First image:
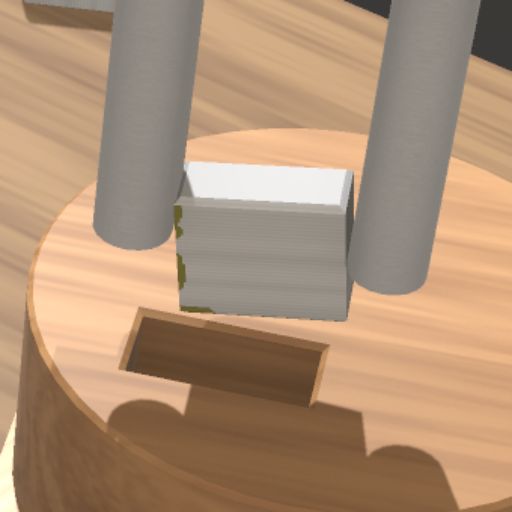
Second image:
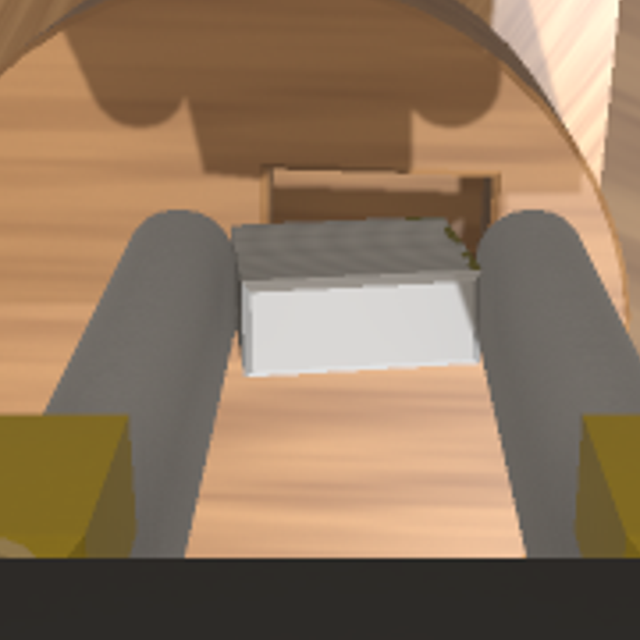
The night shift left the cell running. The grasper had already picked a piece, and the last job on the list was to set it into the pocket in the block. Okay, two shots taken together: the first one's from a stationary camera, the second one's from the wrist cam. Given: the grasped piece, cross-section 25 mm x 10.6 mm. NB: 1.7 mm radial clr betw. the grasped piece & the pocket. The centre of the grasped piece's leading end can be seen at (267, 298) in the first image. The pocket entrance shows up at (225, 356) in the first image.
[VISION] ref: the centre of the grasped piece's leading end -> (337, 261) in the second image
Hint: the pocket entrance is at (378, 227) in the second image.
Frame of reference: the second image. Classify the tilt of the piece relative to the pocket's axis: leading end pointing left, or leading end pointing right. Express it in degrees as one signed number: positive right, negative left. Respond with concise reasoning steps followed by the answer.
Leading end at (337, 261)
20 mm back along its center line: (362, 321)
If it were straight, that would be at (334, 325)
The difference has a component of 27.5 px right
At about 9.58 px/mm, that's 27.5 / 9.58 = 2.9 mm
Its back end leans asin(2.9 / 20) = 8° that way, so its leading end points left
Answer: -8
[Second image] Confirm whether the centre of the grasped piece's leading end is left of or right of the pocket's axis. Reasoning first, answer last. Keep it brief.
Leading end at (337, 261), pocket at (378, 227)
Gap along the axis ≈ 12.5 mm
Pushed straight in, it lands at (338, 228)
Its miss has a component of 40.2 px left
Scale that way ≈ 7.83 px/mm
Offset = 40.2 / 7.83 = 5.1 mm
Answer: Left
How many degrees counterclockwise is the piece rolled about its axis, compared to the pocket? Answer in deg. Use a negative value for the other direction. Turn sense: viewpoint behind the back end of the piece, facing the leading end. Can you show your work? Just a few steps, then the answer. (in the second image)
Across its leading end, its midline runs from (239, 265) to (433, 256)
Matched to the pocket, that would run from (239, 262) to (433, 259)
So it's rolled about 2° counterclockwise
Answer: 2
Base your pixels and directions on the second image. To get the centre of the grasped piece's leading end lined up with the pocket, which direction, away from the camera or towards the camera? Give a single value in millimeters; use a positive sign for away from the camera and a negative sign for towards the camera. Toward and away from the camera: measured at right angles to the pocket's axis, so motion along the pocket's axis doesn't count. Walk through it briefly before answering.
The second image: leading end at (337, 261), pocket at (378, 227)
The first image: leading end at (267, 298), pocket at (225, 356)
Let g be the gap along the axis, d the offset away from the second image's camera, and s the offset to the right in the second image
s ≈ -5.1 mm
In the second image it looks 3.7 mm out along the axis: 0.31 g + 0.95 d + 0.05 s = 3.7
In the first image it looks 9.5 mm out along the axis: 0.77 g + 0.63 d + 0.03 s = 9.5
Solving: g = 12.5 mm, d = 0.1 mm
Answer: -0.1
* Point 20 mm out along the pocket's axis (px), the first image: (239, 253)
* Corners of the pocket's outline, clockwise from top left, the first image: (143, 311), (323, 347), (309, 403), (125, 366)
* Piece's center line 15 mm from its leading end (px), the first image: (264, 218)
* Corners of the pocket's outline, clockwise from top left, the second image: (267, 171), (494, 178), (486, 282), (266, 275)
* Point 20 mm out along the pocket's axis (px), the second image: (381, 283)
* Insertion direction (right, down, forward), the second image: [0.00, -0.35, 0.94]
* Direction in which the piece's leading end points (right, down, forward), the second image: [-0.14, -0.33, 0.93]
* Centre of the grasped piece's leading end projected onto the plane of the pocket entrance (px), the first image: (258, 362)
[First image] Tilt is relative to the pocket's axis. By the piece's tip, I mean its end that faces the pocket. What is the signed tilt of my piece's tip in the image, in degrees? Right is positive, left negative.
8°
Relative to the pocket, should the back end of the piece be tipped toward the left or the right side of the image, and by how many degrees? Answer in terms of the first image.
Toward the right side, 8 degrees
